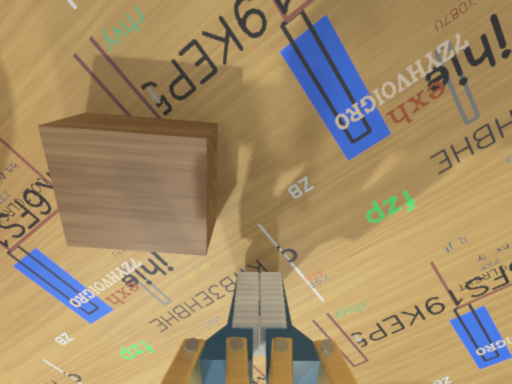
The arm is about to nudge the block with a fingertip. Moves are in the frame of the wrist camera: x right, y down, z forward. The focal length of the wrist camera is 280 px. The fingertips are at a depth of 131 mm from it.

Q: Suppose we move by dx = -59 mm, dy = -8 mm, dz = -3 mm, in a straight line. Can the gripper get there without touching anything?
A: Yes.
